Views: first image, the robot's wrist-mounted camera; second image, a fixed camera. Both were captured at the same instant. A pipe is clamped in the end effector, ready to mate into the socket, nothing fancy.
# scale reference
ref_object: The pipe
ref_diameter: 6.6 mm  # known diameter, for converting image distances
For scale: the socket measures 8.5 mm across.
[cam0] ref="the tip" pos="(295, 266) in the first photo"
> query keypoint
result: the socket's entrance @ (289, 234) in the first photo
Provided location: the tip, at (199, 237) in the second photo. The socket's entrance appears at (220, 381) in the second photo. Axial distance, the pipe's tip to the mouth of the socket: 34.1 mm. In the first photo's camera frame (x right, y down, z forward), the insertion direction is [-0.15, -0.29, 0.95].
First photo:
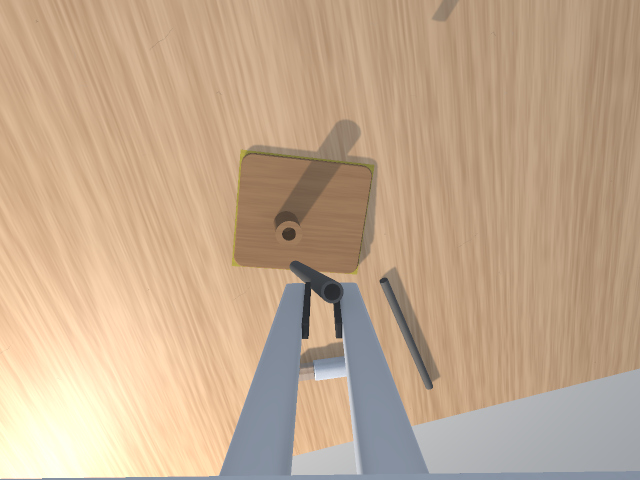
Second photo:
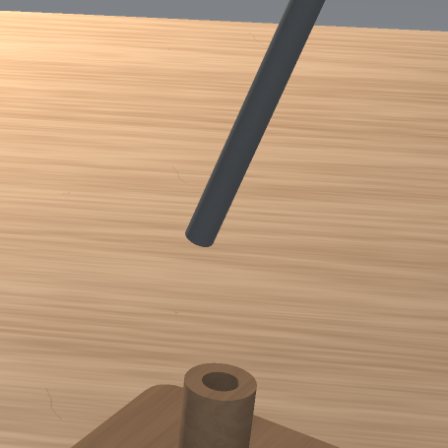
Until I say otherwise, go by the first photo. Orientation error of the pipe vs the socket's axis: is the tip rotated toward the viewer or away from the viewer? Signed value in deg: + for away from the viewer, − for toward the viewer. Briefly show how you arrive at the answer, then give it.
Tip at (295, 266)
50 mm back along its center line: (306, 273)
If it were straight, that would be at (306, 306)
The difference has a component of 29.5 px toward the viewer
At about 2.1 px/mm, that's 29.5 / 2.1 = 14.0 mm
Its rear end leans asin(14.0 / 50) = 16° that way, so its tip points away from the viewer
Answer: 16
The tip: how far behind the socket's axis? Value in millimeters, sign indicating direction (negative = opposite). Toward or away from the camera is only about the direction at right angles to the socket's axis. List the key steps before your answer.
The first photo: tip at (295, 266), socket at (289, 234)
The second photo: tip at (199, 237), socket at (220, 381)
Let g be the gap along the axis, d the offset away from the first photo's camera, and s the offset to the right in the first photo
s ≈ -1.4 mm
In the first photo it looks 18.0 mm out along the axis: 0.29 g + 0.96 d + 0.01 s = 18.0
In the second photo it looks 30.5 mm out along the axis: 0.86 g + 0.04 d - 0.5 s = 30.5
Solving: g = 34.3 mm, d = 8.4 mm
Answer: 8.4
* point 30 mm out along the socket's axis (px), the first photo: (293, 249)
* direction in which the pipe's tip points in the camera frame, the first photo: [-0.14, 0.00, 0.99]
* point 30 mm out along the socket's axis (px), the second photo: (234, 263)
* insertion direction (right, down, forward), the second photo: [-0.09, 0.90, 0.43]
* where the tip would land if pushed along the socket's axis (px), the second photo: (184, 372)
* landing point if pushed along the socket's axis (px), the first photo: (290, 247)
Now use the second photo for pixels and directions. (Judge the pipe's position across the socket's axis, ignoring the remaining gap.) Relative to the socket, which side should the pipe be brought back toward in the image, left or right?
Right
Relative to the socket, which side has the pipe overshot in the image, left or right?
Left
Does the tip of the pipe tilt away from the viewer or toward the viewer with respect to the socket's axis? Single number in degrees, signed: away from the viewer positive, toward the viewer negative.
6
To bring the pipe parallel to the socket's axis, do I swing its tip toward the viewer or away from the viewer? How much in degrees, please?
6° toward
